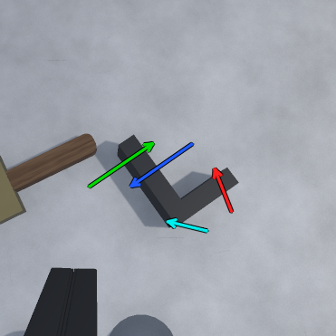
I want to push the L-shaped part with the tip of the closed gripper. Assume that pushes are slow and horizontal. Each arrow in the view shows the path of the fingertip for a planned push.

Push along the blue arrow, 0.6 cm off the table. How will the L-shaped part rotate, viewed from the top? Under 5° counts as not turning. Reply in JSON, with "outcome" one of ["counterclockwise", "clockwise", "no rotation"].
{"outcome": "counterclockwise"}

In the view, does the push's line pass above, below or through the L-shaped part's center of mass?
Above it

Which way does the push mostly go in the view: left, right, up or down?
left

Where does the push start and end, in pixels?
From (191, 144) to (131, 185)
